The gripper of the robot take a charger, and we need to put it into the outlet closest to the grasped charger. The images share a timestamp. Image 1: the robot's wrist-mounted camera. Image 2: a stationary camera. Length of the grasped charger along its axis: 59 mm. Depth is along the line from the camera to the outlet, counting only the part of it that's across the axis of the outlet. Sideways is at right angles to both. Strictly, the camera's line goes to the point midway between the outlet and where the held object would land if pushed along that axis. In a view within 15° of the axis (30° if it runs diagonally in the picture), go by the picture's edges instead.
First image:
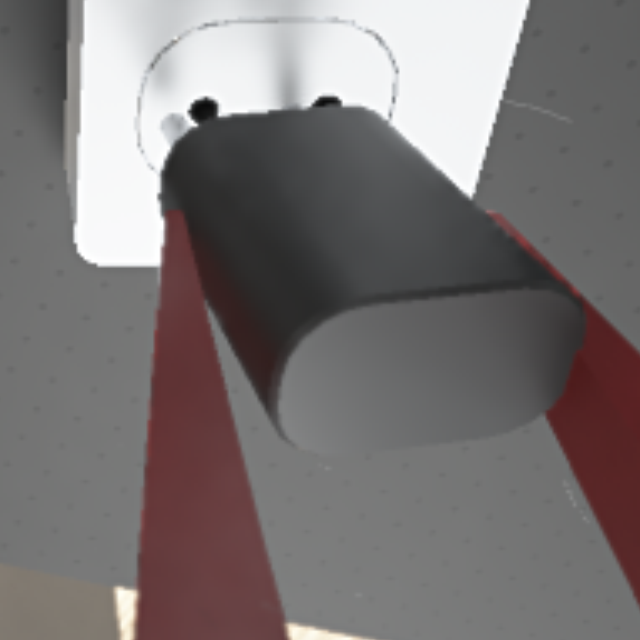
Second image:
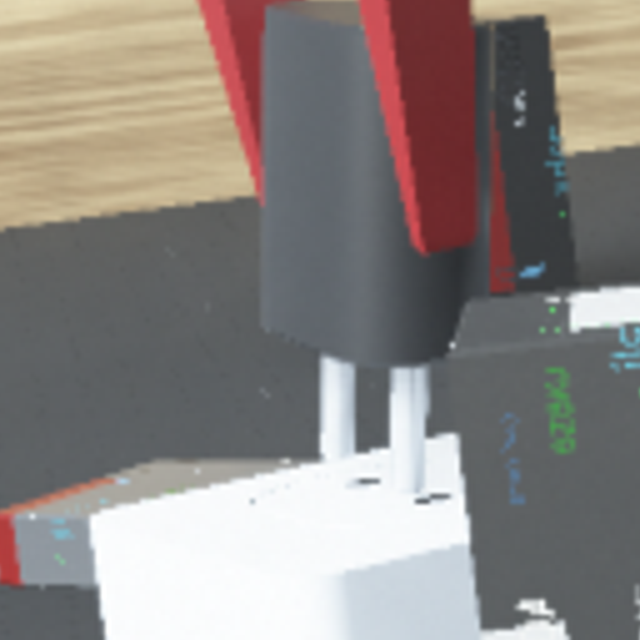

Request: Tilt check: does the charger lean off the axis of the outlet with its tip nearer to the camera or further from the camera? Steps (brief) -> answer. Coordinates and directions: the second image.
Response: If it were straight, the charger would be seen about 80° from end-on
It's seen about 75° from end-on
Its tail end leans 80 - 75 = 5° nearer to the camera, so its tip points further from the camera
Answer: Further
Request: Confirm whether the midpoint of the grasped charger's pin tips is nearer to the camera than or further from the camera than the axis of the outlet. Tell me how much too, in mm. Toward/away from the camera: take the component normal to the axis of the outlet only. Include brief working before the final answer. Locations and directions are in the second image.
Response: The second image: tip at (372, 474), outlet at (397, 490)
The first image: tip at (231, 118), outlet at (265, 109)
Let g be the gap along the axis, d the offset away from the second image's camera, and s the offset to the right in the second image
s ≈ -2.9 mm
In the second image it looks 2.5 mm out along the axis: 0.98 g + 0.18 d = 2.5
In the first image it looks -0.7 mm out along the axis: 0.58 g - 0.65 d - 0.49 s = -0.7
Solving: g = 1.7 mm, d = 4.8 mm
Answer: 4.8 mm further
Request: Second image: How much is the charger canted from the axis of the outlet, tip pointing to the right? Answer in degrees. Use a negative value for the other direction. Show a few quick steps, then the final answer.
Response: Tip at (372, 474)
30 mm back along its center line: (375, 241)
If it were straight, that would be at (342, 240)
The difference has a component of 32.7 px to the right
At about 7.99 px/mm, that's 32.7 / 7.99 = 4.1 mm
Its tail end leans asin(4.1 / 30) = 8° that way, so its tip points to the left
Answer: -8
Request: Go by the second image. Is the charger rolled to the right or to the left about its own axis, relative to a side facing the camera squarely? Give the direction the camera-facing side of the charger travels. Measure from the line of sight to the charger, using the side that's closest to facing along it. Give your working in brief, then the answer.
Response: Across its tip, its midline runs from (357, 476) to (386, 472)
Square to the camera, that would run from (355, 474) to (388, 474)
So it's rolled about 28° to the right
Answer: Right
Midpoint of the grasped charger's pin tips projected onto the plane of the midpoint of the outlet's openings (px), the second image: (373, 486)
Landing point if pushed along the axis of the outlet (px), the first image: (229, 113)
